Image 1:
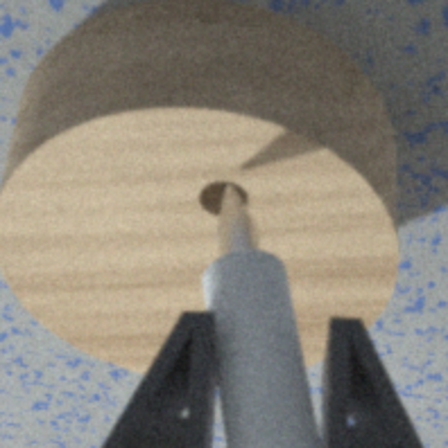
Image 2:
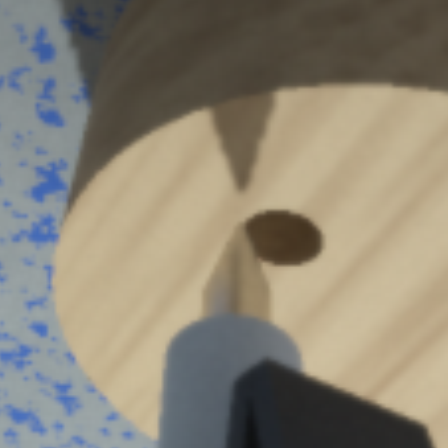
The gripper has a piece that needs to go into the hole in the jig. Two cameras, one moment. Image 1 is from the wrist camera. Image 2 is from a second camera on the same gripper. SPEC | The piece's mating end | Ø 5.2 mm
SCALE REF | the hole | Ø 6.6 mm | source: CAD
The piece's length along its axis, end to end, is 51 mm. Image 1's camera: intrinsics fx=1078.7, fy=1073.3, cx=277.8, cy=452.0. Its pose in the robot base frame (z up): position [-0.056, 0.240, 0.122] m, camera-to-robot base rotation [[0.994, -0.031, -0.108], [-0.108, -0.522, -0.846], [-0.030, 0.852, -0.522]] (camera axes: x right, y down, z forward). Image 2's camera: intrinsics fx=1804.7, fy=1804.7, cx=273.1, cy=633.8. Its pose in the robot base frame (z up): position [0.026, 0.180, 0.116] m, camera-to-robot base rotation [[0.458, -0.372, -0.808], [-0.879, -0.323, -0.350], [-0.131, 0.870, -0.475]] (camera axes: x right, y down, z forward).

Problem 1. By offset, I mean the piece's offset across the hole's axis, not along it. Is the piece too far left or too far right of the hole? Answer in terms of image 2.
left
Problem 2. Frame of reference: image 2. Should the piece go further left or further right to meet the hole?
right
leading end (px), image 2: (240, 226)
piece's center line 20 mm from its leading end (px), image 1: (250, 310)
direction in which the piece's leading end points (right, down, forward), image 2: [0.02, -0.80, 0.60]
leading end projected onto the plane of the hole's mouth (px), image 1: (229, 175)
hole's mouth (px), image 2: (282, 238)
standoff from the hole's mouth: 1.9 mm
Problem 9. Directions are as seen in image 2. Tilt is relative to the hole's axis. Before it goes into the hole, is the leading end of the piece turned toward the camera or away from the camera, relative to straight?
away
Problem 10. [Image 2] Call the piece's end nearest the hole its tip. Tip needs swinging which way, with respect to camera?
Toward the camera.
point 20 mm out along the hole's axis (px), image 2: (247, 445)
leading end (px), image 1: (229, 186)
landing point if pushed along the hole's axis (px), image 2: (244, 207)
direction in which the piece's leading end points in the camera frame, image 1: [-0.15, -0.85, 0.51]
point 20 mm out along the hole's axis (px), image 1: (214, 320)
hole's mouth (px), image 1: (224, 199)
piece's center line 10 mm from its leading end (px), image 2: (236, 316)
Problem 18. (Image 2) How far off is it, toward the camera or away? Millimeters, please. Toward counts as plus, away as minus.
+2.7 mm
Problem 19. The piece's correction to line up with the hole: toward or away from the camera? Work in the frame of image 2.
Away
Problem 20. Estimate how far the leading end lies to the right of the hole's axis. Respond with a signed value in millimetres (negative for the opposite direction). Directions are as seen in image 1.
+0.5
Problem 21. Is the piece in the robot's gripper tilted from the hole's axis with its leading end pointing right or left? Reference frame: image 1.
left
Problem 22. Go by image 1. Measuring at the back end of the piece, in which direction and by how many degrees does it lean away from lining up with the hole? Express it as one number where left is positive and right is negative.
-10.1°
